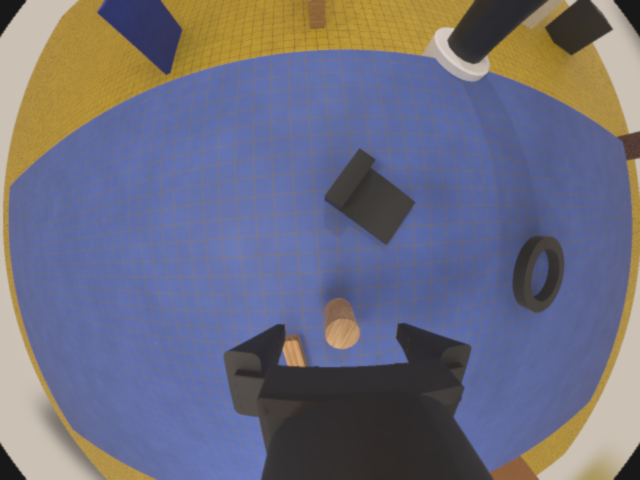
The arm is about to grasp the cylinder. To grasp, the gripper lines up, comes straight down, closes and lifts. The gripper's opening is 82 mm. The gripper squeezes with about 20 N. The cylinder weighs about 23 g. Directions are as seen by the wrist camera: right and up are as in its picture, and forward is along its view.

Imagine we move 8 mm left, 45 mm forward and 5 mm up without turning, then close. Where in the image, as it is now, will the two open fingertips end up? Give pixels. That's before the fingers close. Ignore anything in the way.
[283, 307] and [373, 308]

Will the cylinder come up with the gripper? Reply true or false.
false

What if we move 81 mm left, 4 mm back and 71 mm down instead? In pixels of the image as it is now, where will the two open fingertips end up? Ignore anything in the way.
[199, 396] and [290, 410]

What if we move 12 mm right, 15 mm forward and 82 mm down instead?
[305, 405] and [395, 401]

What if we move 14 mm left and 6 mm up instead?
[266, 323] and [379, 324]

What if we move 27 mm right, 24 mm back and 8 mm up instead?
[323, 336] and [445, 328]
